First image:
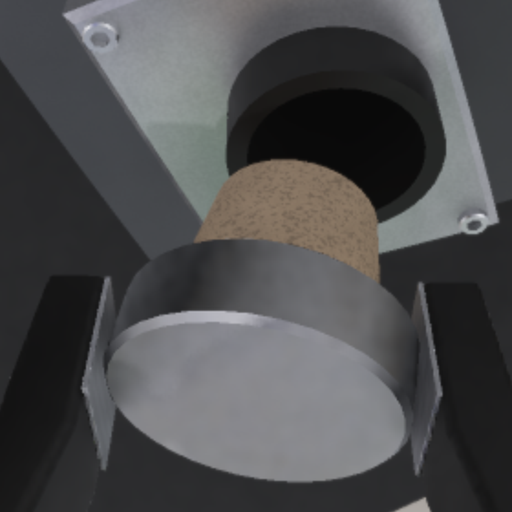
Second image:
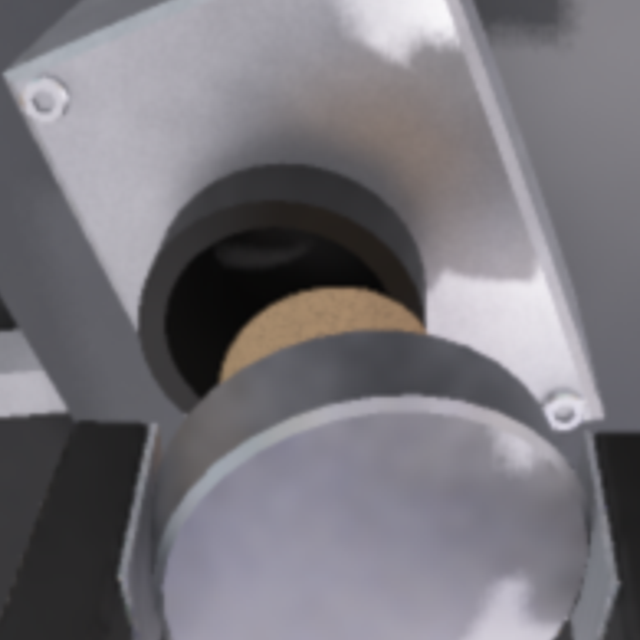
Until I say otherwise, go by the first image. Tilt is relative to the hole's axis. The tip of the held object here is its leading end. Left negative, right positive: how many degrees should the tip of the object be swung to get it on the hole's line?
-11°
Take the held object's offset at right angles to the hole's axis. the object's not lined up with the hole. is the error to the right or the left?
to the left
